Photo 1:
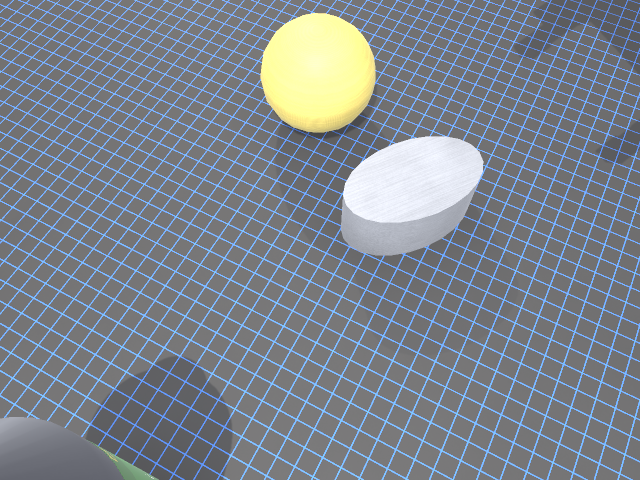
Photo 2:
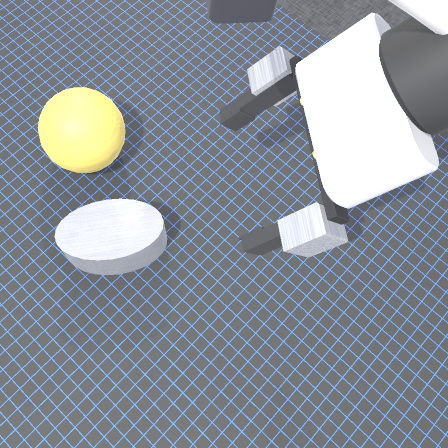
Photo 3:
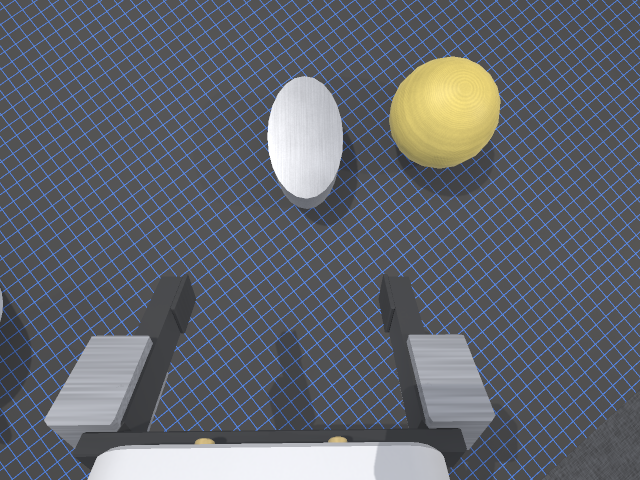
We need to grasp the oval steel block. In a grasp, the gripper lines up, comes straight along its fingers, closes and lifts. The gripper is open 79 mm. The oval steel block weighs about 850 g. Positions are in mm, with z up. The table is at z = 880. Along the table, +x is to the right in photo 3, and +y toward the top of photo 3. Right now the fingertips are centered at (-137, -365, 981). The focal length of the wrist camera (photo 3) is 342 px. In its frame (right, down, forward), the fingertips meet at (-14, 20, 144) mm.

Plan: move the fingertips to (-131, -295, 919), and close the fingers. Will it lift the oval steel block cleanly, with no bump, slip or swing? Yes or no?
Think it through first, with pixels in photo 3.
Open fingertips: (240, 167) and (368, 168)
Their height above the table: 39 mm
Way in: clear.
The fingers overlap it by 4 mm from their tips.
They meet a corner or a slope.
That's too steep for friction to hold.
Answer: No
